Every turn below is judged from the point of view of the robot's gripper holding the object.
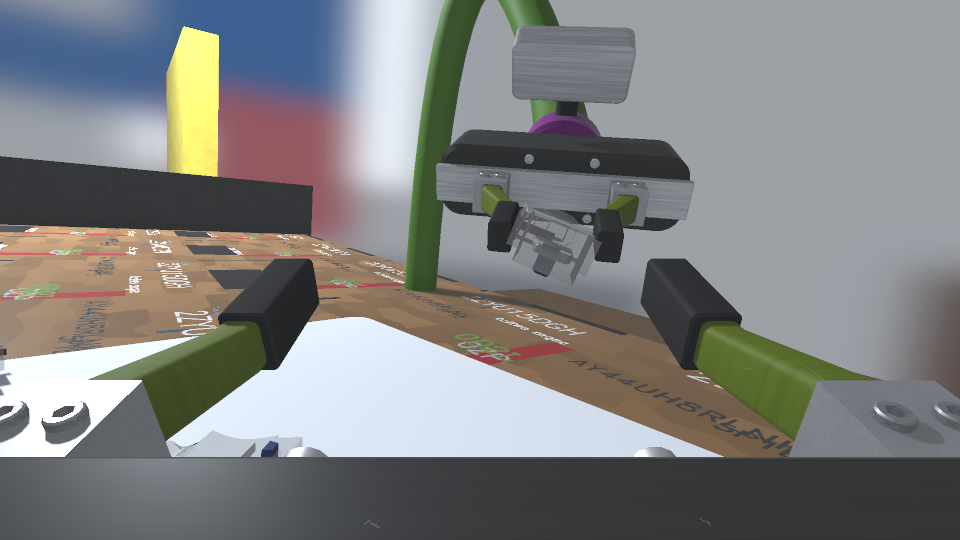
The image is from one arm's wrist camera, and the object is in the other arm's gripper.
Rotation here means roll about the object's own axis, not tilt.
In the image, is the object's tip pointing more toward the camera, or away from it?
toward

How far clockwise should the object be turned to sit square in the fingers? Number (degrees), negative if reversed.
18

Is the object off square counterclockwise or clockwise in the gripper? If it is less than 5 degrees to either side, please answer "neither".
counterclockwise
